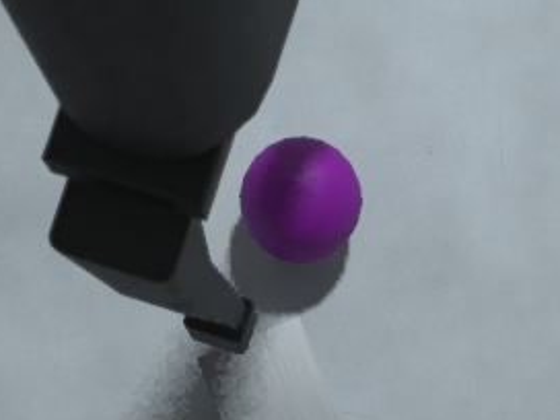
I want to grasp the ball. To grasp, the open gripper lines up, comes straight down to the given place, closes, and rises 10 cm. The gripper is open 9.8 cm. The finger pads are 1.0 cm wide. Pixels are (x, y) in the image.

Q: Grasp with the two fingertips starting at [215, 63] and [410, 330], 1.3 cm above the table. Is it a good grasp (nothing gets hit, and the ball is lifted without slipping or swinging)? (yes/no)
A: yes
